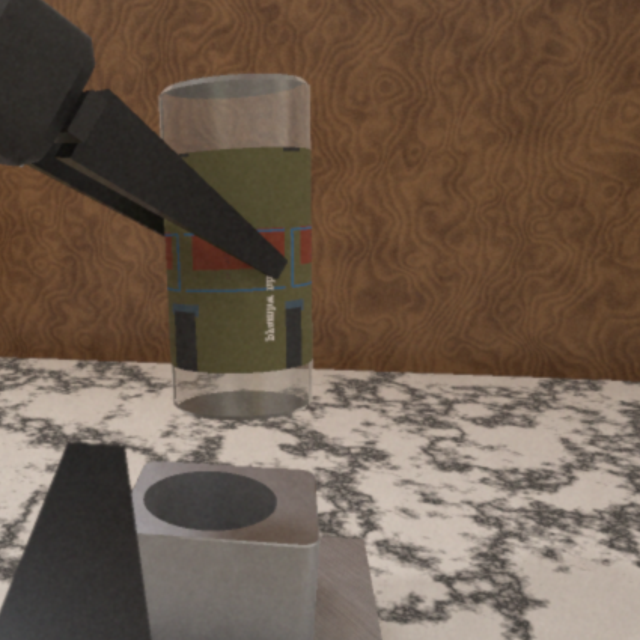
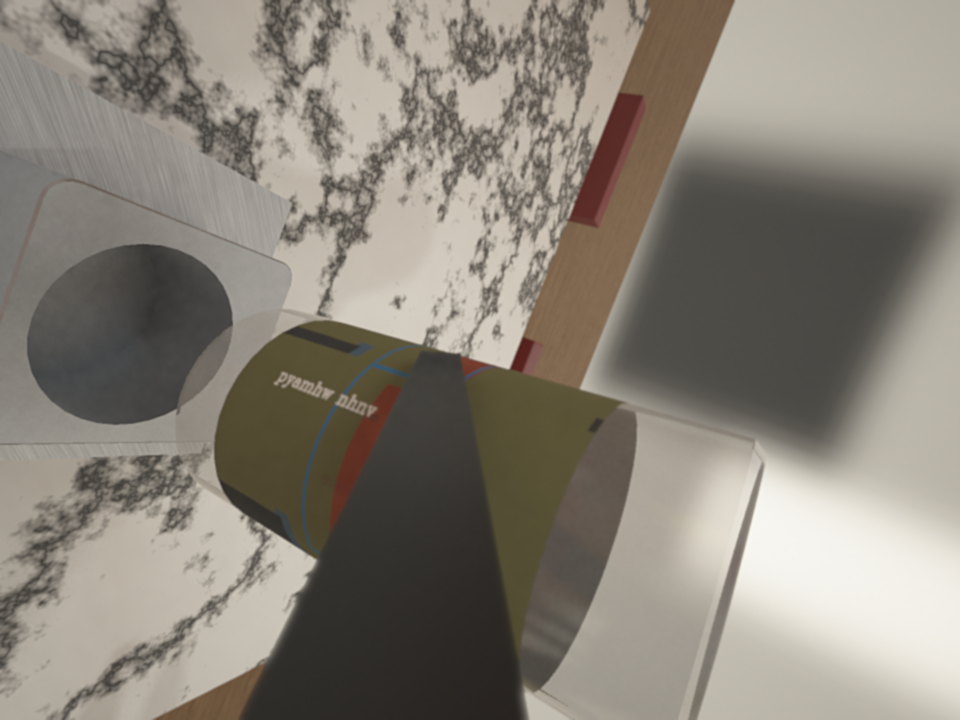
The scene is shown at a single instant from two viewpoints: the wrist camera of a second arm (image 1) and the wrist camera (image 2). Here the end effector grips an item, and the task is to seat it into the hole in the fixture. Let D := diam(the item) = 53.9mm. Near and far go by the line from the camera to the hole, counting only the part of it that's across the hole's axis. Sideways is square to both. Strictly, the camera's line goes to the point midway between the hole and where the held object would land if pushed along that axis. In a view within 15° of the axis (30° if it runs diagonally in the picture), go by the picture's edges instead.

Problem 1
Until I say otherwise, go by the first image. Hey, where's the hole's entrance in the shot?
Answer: (209, 498)
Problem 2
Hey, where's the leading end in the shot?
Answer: (242, 404)
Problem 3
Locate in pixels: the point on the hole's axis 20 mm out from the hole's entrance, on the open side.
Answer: (210, 453)
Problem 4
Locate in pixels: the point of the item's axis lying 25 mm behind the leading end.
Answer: (240, 340)
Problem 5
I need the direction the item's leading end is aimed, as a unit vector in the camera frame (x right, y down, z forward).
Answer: [0.05, 0.98, 0.21]
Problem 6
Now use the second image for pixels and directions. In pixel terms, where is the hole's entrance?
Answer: (146, 337)
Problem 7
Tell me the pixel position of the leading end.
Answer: (271, 402)
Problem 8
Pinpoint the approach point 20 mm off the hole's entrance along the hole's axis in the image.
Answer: (185, 360)
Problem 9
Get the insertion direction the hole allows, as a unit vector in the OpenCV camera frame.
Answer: [-0.83, -0.34, 0.44]
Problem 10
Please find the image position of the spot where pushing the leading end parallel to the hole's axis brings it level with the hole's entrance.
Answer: (182, 352)
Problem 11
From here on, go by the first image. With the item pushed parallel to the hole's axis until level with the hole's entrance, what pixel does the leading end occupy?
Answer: (239, 503)
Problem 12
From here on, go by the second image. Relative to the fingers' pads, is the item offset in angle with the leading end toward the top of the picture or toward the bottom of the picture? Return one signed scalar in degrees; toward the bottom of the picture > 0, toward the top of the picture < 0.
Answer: 7
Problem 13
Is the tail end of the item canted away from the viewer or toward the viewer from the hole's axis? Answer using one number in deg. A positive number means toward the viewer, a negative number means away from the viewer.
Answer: 5
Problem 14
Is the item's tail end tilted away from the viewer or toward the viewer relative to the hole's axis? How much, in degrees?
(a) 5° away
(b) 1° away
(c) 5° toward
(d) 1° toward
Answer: c
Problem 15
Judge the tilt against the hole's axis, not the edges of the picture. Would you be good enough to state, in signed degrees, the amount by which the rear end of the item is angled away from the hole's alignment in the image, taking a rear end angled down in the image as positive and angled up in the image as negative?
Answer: -4°
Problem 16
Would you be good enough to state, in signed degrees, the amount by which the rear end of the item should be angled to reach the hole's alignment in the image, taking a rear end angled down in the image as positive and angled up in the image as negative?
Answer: +4°
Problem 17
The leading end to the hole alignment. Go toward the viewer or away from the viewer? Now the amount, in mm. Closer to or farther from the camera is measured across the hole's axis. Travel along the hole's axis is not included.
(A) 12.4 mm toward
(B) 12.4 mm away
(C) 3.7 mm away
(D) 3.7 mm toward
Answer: A
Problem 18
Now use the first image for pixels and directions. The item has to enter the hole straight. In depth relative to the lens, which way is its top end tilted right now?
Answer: Away from the lens
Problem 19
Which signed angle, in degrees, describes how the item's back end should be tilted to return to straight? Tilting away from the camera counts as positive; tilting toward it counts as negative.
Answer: -6°
